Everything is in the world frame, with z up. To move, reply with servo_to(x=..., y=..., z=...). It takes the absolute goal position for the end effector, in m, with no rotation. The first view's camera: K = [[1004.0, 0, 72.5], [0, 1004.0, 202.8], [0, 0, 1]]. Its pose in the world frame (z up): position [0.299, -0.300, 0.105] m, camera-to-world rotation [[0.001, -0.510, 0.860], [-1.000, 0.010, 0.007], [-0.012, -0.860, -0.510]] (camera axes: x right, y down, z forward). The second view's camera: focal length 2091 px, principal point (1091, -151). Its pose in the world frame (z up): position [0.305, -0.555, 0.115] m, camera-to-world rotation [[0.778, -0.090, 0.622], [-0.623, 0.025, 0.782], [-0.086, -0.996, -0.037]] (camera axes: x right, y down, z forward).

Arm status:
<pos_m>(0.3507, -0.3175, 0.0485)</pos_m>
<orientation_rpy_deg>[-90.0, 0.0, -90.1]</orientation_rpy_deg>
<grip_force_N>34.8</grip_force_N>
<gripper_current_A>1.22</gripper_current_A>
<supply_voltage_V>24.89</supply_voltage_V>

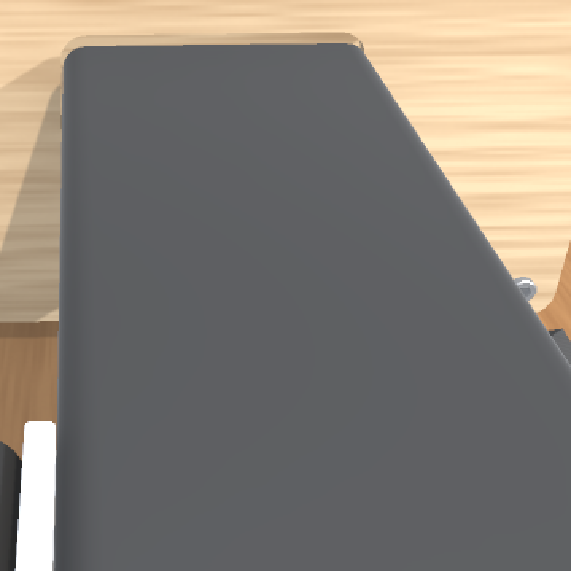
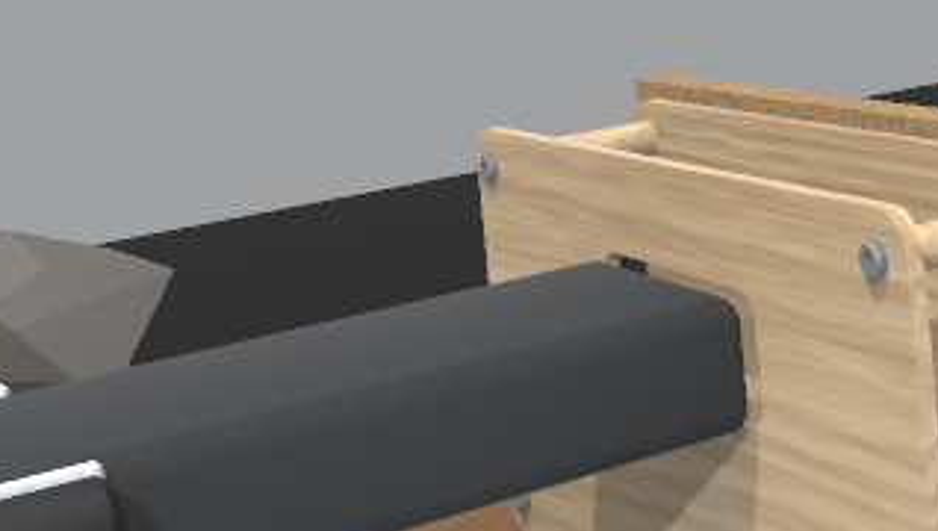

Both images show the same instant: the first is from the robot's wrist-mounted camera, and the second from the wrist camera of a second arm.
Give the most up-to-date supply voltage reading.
24.89 V
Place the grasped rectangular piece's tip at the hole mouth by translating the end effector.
servo_to(x=0.3519, y=-0.3175, z=0.0487)
